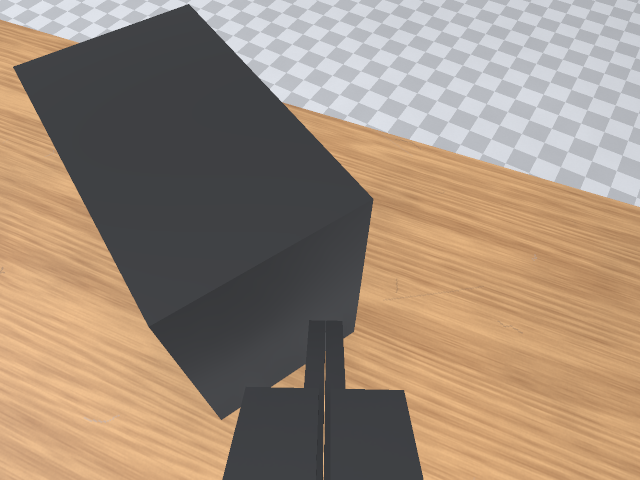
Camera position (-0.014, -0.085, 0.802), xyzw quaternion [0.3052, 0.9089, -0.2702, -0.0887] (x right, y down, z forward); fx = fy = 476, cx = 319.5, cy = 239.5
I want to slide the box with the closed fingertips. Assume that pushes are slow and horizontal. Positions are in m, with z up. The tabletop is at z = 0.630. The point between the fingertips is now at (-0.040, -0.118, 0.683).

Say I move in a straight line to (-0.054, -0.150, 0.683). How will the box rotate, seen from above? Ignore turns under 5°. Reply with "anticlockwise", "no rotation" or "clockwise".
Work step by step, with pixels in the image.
The push goes from (325, 358) to (295, 245).
In the image, it goes mostly up.
The center of mass is at (205, 216). Projected to the push's height, it's at (197, 194).
The push's line passes right of the center of mass.
Pushing up, right of the center of mass, turns it counterclockwise.
Answer: anticlockwise

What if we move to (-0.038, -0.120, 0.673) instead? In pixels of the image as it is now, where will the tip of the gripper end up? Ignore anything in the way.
(316, 366)

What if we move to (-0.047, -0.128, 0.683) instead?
(324, 311)

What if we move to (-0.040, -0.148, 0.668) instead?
(266, 300)

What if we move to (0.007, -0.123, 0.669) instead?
(167, 469)

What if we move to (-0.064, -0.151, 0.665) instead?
(324, 257)
